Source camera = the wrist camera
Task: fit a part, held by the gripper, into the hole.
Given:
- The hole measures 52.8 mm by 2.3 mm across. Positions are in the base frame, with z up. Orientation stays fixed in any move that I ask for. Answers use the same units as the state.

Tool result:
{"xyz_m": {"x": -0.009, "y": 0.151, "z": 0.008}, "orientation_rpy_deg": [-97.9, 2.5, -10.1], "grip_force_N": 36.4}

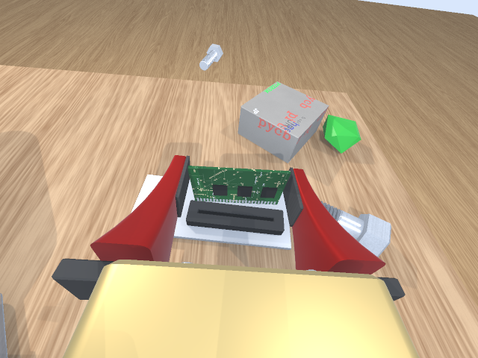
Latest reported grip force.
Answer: 36.4 N

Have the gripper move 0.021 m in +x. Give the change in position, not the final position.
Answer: {"x": 0.021, "y": 0.000, "z": 0.000}
